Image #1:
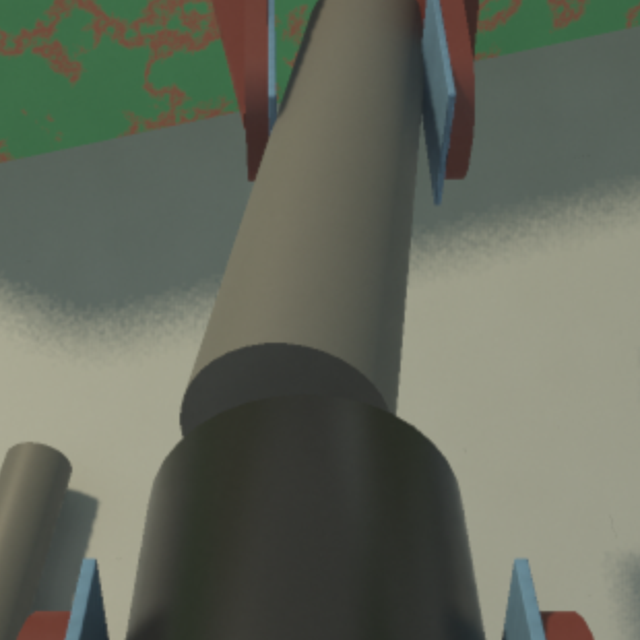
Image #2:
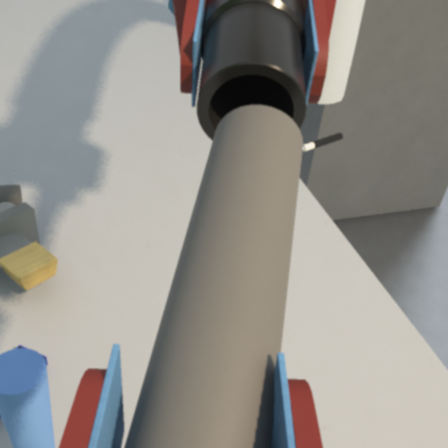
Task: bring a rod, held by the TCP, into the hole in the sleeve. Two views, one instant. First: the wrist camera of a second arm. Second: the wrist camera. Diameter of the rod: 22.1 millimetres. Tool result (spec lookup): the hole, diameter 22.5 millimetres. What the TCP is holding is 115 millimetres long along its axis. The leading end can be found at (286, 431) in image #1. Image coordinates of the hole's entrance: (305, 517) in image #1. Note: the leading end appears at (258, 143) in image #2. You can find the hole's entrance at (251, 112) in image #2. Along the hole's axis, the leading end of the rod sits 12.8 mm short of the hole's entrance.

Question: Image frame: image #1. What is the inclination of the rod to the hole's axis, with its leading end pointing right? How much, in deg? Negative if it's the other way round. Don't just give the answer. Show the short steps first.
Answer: Leading end at (286, 431)
50 mm back along its center line: (333, 202)
If it were straight, that would be at (291, 207)
The difference has a component of 41.8 px right
At about 7.27 px/mm, that's 41.8 / 7.27 = 5.7 mm
Its rear end leans asin(5.7 / 50) = 7° that way, so its leading end points left
So: -7

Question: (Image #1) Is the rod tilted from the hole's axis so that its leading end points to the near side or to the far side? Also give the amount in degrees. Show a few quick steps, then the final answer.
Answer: Leading end at (286, 431)
50 mm back along its center line: (333, 202)
If it were straight, that would be at (291, 207)
The difference has a component of 7.3 px to the near side
At about 6.59 px/mm, that's 7.3 / 6.59 = 1.1 mm
Its rear end leans asin(1.1 / 50) = 1° that way, so its leading end points to the far side
So: 1° to the far side

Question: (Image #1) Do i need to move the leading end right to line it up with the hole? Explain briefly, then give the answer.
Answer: Leading end at (286, 431), hole at (305, 517)
Gap along the axis ≈ 12.8 mm
Pushed straight in, it lands at (284, 516)
Its miss has a component of 21.3 px left
Scale that way ≈ 10.78 px/mm
Offset = 21.3 / 10.78 = 2.0 mm
So: yes
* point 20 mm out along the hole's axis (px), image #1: (305, 390)
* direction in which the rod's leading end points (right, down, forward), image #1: [-0.12, 0.61, -0.79]
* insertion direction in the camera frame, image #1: [0.00, 0.59, -0.81]
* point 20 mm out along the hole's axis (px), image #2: (249, 162)
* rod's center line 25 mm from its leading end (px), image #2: (244, 212)
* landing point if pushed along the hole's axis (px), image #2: (258, 112)

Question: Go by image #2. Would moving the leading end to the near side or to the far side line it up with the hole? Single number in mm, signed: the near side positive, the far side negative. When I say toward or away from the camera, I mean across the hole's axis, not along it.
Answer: 0.1

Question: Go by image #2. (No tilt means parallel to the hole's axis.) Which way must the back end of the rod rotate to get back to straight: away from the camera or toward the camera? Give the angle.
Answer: Away from the camera, 2°

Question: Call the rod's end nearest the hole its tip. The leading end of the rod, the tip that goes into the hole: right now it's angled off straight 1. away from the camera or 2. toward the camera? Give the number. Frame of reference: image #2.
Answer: 1
